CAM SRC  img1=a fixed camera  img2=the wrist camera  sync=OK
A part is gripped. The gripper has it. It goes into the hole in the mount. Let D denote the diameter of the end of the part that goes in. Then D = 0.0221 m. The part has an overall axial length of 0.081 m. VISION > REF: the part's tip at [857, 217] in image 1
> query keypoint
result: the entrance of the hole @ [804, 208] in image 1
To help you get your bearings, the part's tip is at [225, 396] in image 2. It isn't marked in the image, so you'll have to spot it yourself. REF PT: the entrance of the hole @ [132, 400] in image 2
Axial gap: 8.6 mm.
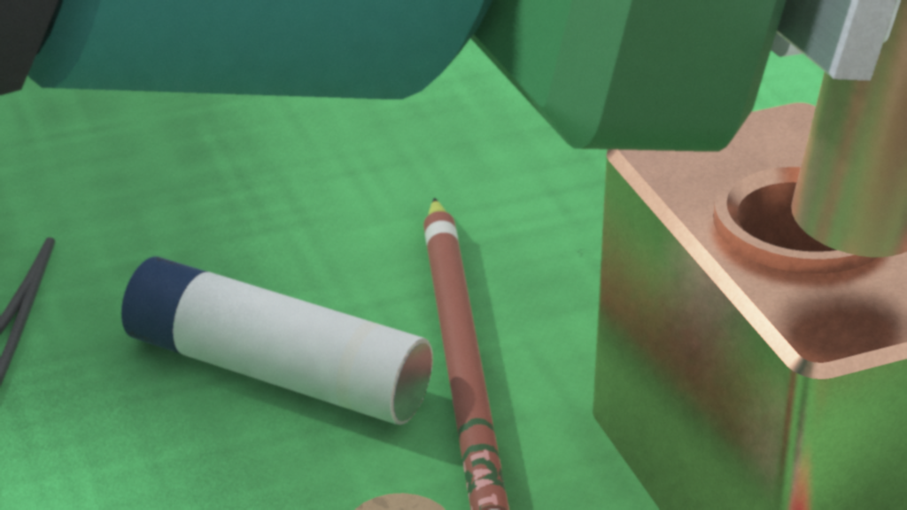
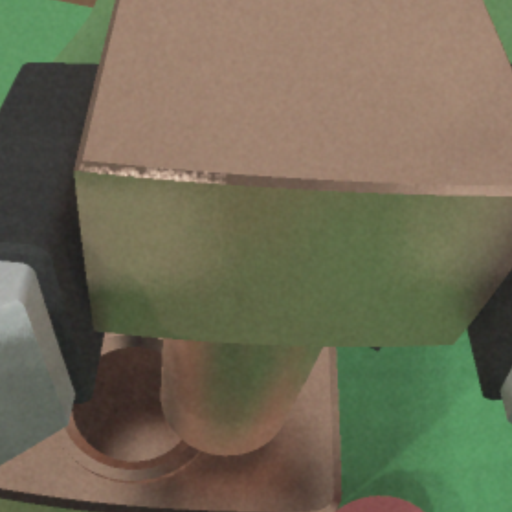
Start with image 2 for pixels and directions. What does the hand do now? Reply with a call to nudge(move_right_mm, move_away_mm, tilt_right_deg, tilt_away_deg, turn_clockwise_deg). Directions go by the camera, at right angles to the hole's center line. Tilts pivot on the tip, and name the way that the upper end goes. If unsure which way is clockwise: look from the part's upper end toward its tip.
nudge(-16.4, 3.8, -5, -4, 0)

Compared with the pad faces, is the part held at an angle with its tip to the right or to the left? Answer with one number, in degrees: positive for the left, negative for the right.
6
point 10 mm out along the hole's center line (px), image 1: [810, 159]
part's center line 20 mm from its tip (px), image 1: [884, 116]
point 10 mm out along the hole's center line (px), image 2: [126, 384]
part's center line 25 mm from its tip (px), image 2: [242, 335]
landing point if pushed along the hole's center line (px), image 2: [224, 408]
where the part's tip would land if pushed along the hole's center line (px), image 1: [851, 259]

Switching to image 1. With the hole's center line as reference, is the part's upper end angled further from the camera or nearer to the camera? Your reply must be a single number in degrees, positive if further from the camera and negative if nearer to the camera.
0
